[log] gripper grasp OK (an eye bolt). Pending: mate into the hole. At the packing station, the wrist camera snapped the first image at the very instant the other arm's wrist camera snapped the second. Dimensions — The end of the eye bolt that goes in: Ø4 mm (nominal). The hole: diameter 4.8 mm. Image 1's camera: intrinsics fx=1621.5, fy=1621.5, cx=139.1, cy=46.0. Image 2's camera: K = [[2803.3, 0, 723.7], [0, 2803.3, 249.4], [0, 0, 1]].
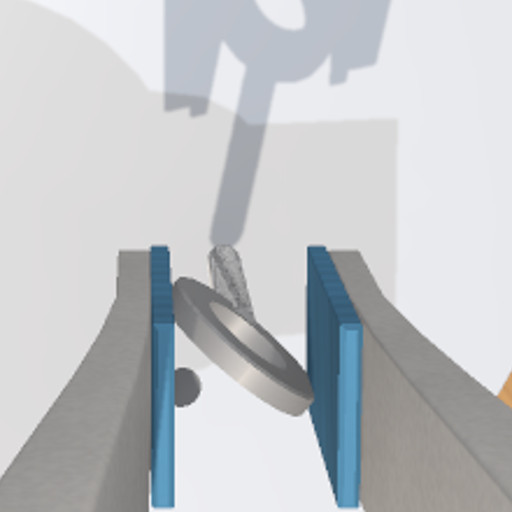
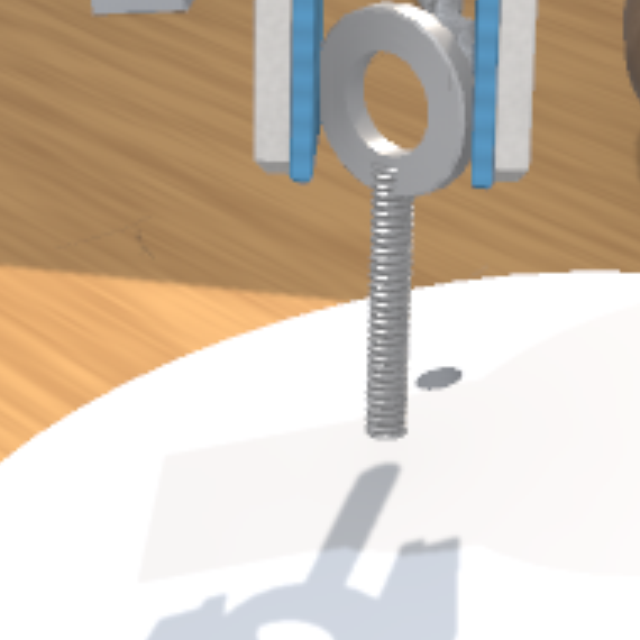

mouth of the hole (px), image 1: [181, 387]
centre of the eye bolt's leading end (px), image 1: [223, 260]
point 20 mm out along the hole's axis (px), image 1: [229, 441]
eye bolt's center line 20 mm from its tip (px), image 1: [233, 308]
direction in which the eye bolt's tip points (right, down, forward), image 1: [0.00, -0.12, 0.99]
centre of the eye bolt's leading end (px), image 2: [386, 432]
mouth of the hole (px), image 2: [438, 378]
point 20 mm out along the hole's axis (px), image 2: [397, 193]
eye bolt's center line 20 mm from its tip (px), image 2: [391, 230]
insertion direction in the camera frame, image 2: [0.16, 0.90, 0.40]
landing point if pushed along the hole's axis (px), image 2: [392, 459]
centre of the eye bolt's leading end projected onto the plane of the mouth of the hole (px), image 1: [216, 255]
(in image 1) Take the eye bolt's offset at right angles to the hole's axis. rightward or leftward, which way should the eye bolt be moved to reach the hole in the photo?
leftward
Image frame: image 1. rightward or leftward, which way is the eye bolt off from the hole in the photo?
rightward
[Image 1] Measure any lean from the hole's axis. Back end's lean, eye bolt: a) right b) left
b
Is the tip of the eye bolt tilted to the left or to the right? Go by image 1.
The tip is tilted to the right.
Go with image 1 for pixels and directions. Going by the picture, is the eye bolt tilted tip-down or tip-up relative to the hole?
tip-up
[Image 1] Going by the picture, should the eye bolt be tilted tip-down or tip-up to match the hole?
tip-down
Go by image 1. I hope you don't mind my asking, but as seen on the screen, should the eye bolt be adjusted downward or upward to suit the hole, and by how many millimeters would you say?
Downward, 15.7 mm
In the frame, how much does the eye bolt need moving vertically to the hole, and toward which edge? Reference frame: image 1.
15.7 mm, toward the bottom edge
